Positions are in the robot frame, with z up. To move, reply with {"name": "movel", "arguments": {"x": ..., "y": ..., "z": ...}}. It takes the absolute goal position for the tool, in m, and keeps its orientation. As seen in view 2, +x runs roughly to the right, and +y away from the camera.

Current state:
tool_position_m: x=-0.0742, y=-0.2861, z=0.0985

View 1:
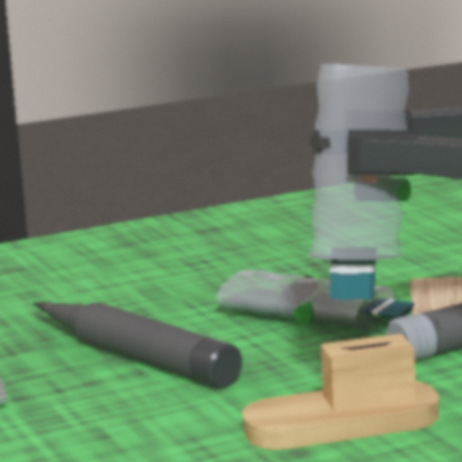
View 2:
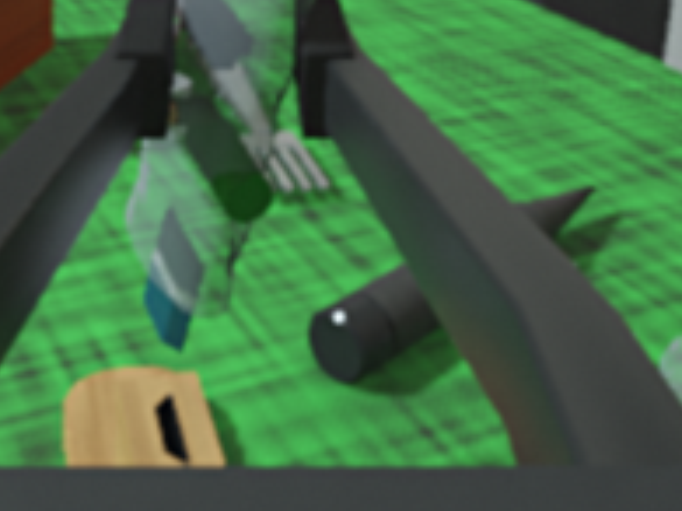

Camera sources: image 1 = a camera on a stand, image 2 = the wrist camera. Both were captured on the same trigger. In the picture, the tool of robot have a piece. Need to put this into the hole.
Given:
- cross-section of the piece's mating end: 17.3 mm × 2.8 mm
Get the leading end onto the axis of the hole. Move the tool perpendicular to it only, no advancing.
{"name": "movel", "arguments": {"x": -0.0716, "y": -0.2904, "z": 0.0985}}
